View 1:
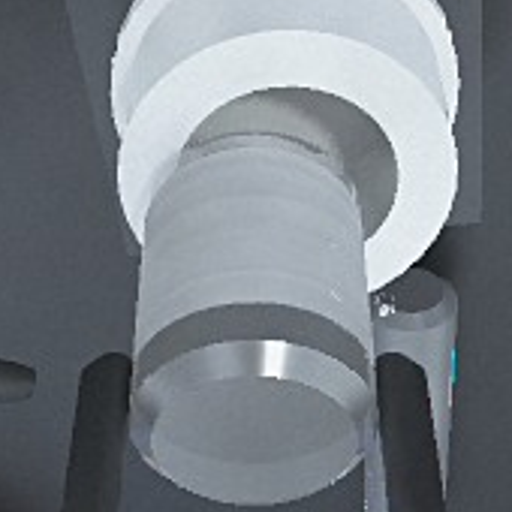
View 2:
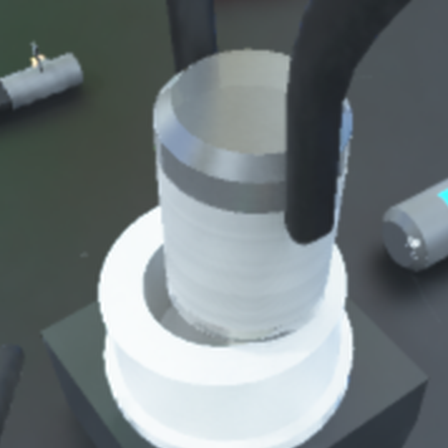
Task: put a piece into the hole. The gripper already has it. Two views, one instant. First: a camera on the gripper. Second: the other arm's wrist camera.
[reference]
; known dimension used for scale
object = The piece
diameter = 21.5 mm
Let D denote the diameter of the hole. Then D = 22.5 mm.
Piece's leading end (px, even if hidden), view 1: (252, 204)
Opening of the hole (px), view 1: (287, 184)
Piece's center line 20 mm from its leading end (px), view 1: (253, 348)
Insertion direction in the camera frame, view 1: [0.00, -0.69, 0.73]
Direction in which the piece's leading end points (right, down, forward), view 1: [0.00, -0.74, 0.68]
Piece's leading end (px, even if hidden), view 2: (247, 288)
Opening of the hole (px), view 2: (222, 279)
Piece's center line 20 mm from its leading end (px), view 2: (251, 178)
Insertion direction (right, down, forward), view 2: [0.01, 0.56, 0.83]
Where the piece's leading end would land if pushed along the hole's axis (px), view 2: (247, 291)
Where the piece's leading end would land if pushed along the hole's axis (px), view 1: (252, 199)
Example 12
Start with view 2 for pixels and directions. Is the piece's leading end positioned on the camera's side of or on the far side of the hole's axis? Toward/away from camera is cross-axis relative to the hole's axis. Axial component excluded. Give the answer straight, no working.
Camera's side
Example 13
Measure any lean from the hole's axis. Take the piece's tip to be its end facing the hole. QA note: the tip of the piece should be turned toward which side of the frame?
Right
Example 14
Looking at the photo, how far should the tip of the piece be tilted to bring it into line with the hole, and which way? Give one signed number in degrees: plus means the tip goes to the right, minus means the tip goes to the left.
4°
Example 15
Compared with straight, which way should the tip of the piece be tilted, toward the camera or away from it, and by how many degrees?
Away from the camera, 2°
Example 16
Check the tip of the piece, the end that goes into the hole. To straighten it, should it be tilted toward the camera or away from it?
Away from it
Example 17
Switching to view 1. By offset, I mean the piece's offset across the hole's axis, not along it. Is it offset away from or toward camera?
Away
